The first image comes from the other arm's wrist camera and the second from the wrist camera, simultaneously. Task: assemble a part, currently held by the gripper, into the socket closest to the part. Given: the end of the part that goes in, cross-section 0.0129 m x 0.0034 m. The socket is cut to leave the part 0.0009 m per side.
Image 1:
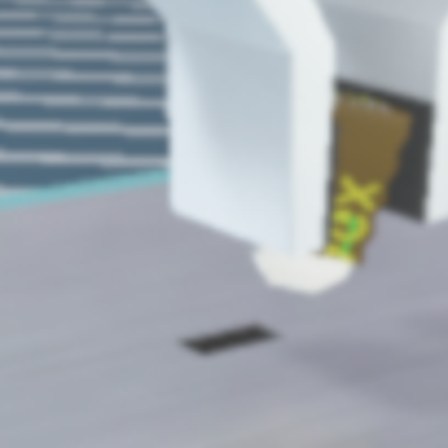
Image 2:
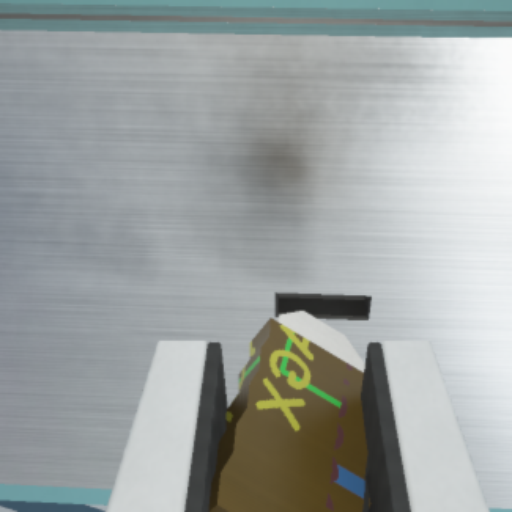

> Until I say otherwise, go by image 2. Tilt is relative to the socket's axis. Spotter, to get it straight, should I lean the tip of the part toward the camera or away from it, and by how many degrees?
Toward the camera, 5.9°

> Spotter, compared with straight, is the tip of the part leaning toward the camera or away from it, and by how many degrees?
Away from the camera, 5.9°

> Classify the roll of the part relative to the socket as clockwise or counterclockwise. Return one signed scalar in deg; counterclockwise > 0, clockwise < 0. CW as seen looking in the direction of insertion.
-28.1

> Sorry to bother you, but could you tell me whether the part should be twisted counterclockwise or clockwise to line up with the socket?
Counterclockwise

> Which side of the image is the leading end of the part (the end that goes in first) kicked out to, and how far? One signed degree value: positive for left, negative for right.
-10.2°

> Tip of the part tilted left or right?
Right

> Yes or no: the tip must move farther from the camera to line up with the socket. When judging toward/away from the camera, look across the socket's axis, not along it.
yes

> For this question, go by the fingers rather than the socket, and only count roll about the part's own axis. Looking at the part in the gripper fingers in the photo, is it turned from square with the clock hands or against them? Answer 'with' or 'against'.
with

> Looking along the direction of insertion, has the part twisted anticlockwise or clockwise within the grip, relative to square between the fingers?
clockwise
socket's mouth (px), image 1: (230, 339)
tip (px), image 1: (291, 286)
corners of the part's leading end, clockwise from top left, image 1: (266, 279), (311, 288), (315, 293), (269, 283)
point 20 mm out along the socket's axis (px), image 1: (243, 205)
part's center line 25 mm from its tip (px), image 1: (347, 111)
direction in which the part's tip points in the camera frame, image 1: [-0.24, 0.92, 0.31]
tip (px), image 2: (320, 326)
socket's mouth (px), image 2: (322, 306)
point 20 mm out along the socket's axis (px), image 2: (325, 433)
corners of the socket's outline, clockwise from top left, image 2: (277, 294), (368, 297), (366, 318), (277, 315)
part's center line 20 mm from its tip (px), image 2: (289, 479)
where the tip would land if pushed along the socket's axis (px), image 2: (319, 264)
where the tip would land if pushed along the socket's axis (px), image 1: (282, 361)

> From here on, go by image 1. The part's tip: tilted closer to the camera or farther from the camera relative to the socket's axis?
closer

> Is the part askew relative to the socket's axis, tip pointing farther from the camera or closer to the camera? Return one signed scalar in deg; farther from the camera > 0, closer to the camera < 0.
-3.6
